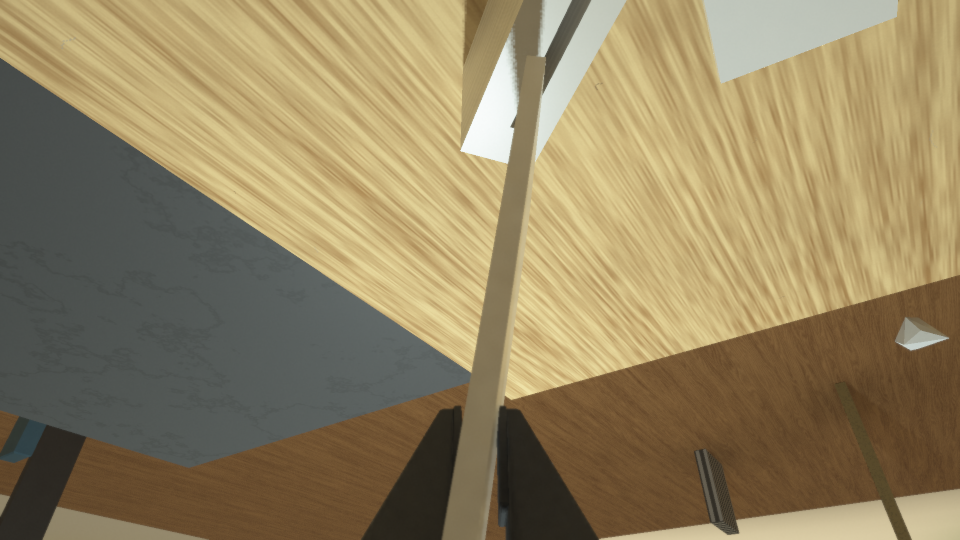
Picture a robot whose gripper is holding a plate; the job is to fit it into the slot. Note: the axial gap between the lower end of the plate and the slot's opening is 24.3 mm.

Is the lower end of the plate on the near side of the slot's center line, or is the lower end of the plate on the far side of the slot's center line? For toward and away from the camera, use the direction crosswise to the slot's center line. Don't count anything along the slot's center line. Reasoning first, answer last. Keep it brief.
Tip at (528, 148), slot at (556, 50)
Gap along the axis ≈ 24.3 mm
Pushed straight in, it lands at (523, 90)
Its miss has a component of 34.5 px to the far side
Scale that way ≈ 3.25 px/mm
Offset = 34.5 / 3.25 = 10.6 mm
=> Far side

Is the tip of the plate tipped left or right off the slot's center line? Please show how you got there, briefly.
Tip at (528, 148)
50 mm back along its center line: (502, 322)
If it were straight, that would be at (541, 316)
The difference has a component of 40.1 px left
At about 4.97 px/mm, that's 40.1 / 4.97 = 8.1 mm
Its rear end leans asin(8.1 / 50) = 9° that way, so its tip points right
=> Right

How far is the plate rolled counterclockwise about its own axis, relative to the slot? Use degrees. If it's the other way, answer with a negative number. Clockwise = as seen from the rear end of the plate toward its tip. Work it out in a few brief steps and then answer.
Across its tip, its midline runs from (520, 148) to (536, 149)
Matched to the slot, that would run from (520, 146) to (535, 151)
So it's rolled about 19° counterclockwise
=> 19

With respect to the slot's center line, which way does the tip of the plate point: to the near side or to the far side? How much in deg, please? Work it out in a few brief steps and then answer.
If it were straight, the plate would be seen about 41° from end-on
It's seen about 44° from end-on
Its rear end leans 44 - 41 = 3° to the far side, so its tip points to the near side
=> Near side, 3°
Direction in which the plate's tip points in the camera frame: [0.15, -0.82, 0.55]
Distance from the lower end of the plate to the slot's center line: 14.5 mm
